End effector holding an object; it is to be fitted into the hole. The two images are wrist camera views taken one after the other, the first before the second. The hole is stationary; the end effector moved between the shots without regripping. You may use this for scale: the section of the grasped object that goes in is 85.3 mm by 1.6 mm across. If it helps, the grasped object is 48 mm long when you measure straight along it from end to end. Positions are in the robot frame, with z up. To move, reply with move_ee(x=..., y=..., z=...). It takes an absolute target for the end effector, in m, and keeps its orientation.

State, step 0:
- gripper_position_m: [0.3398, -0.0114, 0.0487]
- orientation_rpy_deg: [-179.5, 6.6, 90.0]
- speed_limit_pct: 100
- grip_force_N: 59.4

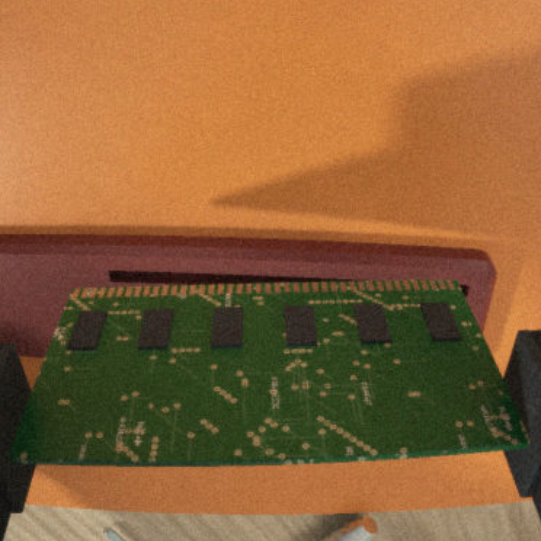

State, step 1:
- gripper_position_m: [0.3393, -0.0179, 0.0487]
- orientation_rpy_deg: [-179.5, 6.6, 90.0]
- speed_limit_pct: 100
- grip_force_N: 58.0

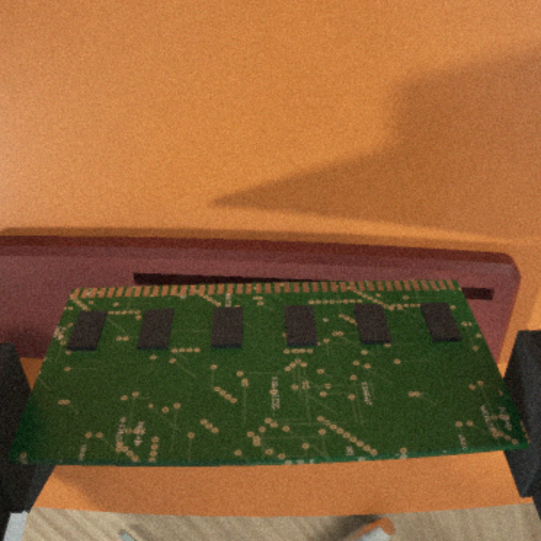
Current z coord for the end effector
0.0487

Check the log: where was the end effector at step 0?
[0.3398, -0.0114, 0.0487]
